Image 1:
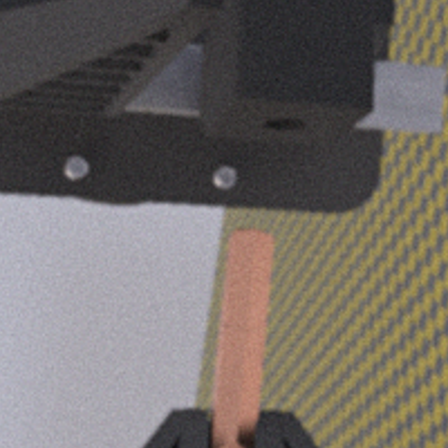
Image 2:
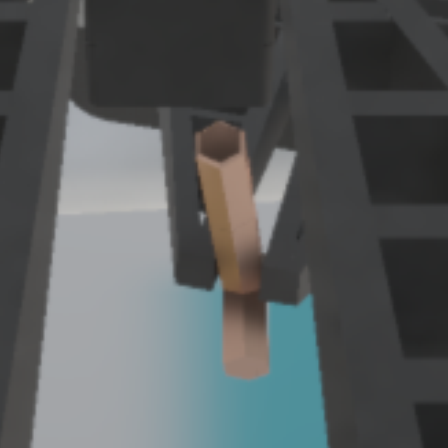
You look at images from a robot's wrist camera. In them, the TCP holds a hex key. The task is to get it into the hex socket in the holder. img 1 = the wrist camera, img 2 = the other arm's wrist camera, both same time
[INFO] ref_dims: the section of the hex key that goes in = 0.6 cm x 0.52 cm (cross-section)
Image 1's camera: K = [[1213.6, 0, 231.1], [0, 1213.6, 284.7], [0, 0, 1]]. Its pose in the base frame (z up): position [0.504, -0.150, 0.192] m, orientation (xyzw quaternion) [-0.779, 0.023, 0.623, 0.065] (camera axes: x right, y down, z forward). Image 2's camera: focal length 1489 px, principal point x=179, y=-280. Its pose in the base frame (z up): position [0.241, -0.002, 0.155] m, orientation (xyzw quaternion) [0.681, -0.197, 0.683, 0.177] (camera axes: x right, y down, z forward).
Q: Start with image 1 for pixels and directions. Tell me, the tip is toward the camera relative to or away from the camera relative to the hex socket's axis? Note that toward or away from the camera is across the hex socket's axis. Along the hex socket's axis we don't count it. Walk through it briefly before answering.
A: Image 1: tip at x=251, y=235, hex socket at x=286, y=124
Image 2: tip at x=219, y=142, hex socket at x=179, y=42
Let g be the gap along the axis, d the offset away from image 1's camera, and s the offset to the right in image 1
s ≈ -4.2 mm
In image 1 it looks 13.9 mm out along the axis: 0.97 g + 0.25 d = 13.9
In image 2 it looks 10.6 mm out along the axis: 0.73 g + 0.66 d - 0.16 s = 10.6
Solving: g = 14.6 mm, d = -1.1 mm
Answer: Toward

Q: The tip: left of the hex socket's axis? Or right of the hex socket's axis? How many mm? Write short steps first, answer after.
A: Tip at x=251, y=235, hex socket at x=286, y=124
Gap along the axis ≈ 14.7 mm
Pushed straight in, it lands at x=253, y=121
Its miss has a component of 32.5 px left
Scale that way ≈ 7.79 px/mm
Offset = 32.5 / 7.79 = 4.2 mm
Answer: 4.2 mm left

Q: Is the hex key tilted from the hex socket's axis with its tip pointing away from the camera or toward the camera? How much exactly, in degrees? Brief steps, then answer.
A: If it were straight, the hex key would be seen about 81° from end-on
It's seen about 69° from end-on
Its rear end leans 81 - 69 = 12° toward the camera, so its tip points away from the camera
Answer: 12 degrees away

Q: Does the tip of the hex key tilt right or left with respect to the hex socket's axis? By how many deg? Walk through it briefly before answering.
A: Tip at x=251, y=235
20 mm back along its center line: x=236, y=388
If it were straight, that would be at x=249, y=393
The difference has a component of 11.8 px left
At about 8.14 px/mm, that's 11.8 / 8.14 = 1.4 mm
Its rear end leans asin(1.4 / 20) = 4° that way, so its tip points right
Answer: 4 degrees right
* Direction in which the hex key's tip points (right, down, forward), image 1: [0.10, -0.94, 0.32]
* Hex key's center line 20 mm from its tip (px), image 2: x=237, y=239
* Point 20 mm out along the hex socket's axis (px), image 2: x=179, y=178
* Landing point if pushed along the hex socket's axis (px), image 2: x=221, y=40
